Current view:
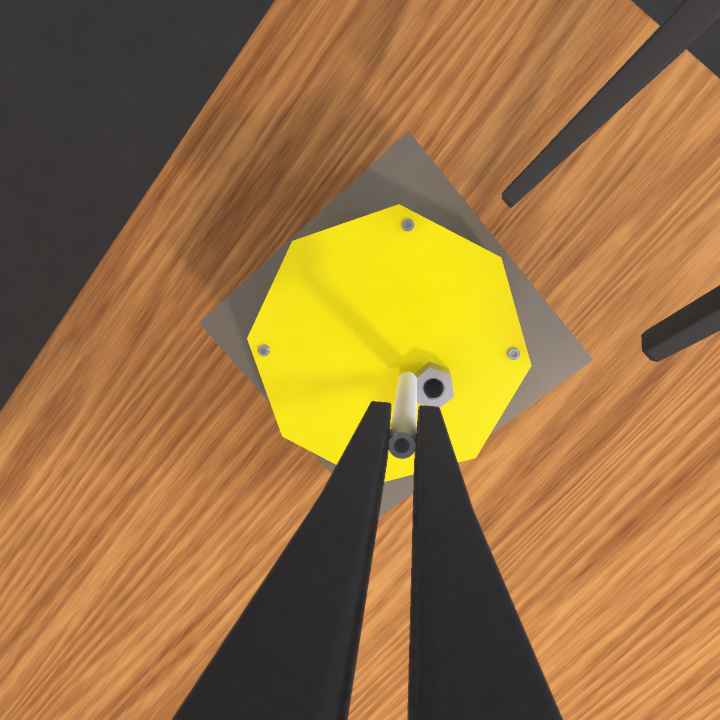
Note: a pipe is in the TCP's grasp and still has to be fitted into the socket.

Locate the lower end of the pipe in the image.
(407, 380)
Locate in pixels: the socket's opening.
(433, 388)
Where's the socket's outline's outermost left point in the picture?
(423, 388)
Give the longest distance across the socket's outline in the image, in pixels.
20
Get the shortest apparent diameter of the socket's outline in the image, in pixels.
19
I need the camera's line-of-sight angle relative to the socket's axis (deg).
14
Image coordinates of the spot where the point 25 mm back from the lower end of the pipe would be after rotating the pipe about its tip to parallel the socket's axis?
(406, 397)
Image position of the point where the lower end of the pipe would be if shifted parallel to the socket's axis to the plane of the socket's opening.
(407, 380)
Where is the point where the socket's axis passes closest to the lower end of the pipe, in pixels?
(433, 389)
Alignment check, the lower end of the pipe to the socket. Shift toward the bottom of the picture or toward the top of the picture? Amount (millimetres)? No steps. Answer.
3.1 mm down
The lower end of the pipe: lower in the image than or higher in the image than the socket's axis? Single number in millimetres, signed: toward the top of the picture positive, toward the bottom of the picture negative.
3.1
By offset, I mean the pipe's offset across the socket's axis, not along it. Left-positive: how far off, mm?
10.4 mm
